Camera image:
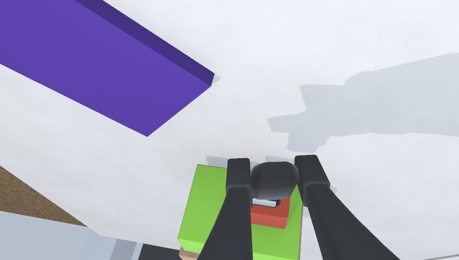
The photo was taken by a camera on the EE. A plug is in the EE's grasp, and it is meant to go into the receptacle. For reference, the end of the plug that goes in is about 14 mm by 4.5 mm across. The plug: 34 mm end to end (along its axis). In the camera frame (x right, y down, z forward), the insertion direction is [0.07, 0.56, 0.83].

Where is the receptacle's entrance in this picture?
(264,200)
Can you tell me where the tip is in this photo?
(269,194)
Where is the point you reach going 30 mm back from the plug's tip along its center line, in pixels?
(275,173)
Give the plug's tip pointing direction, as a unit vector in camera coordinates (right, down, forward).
[0.06, 0.44, 0.90]
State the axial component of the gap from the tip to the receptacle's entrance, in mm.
13 mm
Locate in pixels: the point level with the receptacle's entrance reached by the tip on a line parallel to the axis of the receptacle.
(268,205)
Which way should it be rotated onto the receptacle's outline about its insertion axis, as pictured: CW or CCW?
CW
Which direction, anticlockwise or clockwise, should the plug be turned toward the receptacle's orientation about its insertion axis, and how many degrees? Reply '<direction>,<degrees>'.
clockwise,11
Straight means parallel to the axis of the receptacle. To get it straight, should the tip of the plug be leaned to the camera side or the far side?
Lean it 8° to the camera side.
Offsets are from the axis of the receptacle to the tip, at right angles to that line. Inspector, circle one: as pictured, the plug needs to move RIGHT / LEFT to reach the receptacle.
Left
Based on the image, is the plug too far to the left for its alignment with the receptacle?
No
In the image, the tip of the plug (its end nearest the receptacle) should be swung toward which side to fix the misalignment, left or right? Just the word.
right
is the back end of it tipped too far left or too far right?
right
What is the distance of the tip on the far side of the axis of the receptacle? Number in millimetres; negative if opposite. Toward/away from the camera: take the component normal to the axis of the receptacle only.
-2
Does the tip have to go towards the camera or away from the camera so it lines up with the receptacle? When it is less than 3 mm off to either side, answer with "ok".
ok
